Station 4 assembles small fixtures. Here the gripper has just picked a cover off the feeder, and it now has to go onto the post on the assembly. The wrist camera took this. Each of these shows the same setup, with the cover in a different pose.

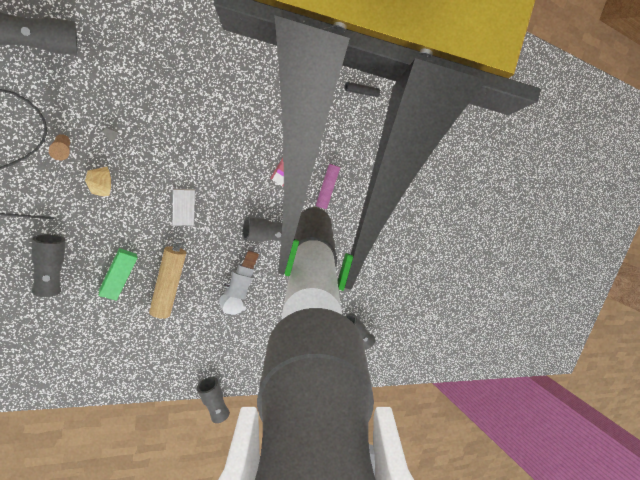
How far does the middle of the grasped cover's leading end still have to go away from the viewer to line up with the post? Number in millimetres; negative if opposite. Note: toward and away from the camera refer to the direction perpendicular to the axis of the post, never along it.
1.5
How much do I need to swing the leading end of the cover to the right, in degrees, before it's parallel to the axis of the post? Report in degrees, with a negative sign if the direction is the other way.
0
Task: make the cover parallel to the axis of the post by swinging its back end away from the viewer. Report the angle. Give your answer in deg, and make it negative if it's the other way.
-5
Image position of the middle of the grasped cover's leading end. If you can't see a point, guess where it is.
[315, 350]
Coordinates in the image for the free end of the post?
[312, 316]
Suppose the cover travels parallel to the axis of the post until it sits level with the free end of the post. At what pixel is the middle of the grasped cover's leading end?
[315, 312]
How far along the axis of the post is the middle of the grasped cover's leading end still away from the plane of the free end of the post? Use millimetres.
27.1 mm

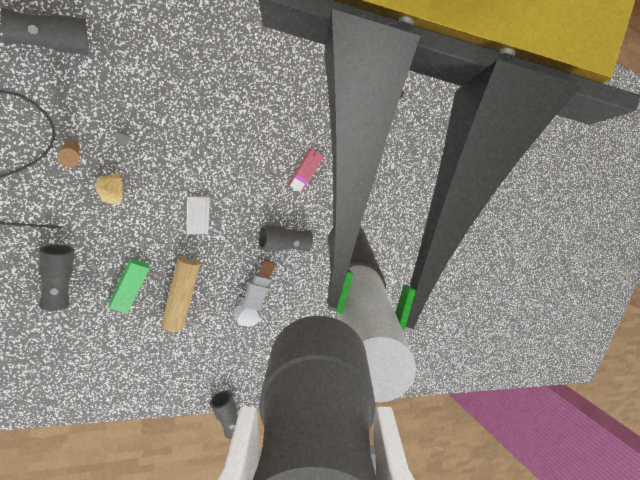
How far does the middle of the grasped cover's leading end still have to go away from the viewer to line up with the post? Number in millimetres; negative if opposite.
5.5
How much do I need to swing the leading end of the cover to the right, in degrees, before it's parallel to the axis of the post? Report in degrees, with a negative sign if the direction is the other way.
-1
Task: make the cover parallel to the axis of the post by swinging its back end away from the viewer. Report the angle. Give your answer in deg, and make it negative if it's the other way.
0
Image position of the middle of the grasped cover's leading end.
[318, 360]
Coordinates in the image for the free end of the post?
[379, 370]
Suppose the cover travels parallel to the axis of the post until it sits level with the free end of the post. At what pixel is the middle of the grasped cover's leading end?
[318, 359]
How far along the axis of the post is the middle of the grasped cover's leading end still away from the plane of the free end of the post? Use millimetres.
0.3 mm
